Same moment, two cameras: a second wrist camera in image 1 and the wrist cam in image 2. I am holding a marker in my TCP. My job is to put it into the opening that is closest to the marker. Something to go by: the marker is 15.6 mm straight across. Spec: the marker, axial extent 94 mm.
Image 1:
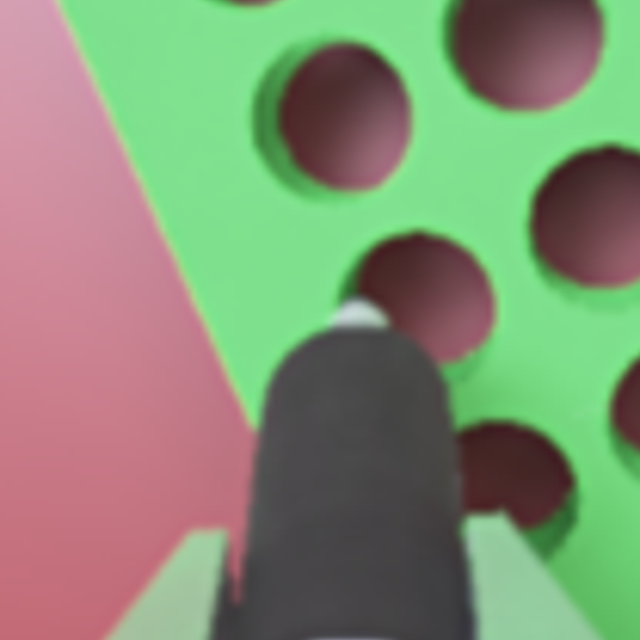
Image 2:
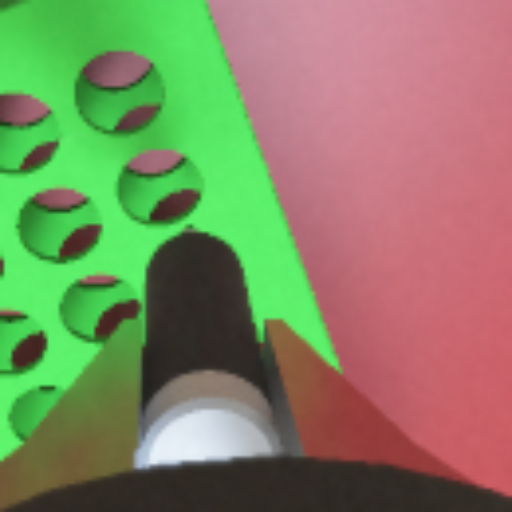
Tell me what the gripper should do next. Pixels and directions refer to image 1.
Tilt the marker's rear end 5° left and 13° up in the image, pivoting on its leading end. Shift the marker 4.7 mm right and 1.9 mm down in the image. Then guide it straight in.
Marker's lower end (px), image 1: [357, 302]
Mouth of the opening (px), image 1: [416, 311]
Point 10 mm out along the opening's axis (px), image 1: [409, 322]
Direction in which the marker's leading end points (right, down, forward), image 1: [0.00, -0.42, 0.91]
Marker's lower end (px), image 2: [190, 229]
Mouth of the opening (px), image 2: [159, 188]
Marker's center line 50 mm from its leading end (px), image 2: [198, 325]
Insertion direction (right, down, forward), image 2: [-0.07, -0.56, 0.83]
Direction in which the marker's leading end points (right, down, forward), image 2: [0.00, -0.36, 0.93]
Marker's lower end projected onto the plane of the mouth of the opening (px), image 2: [184, 198]
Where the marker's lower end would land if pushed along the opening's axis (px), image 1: [369, 291]
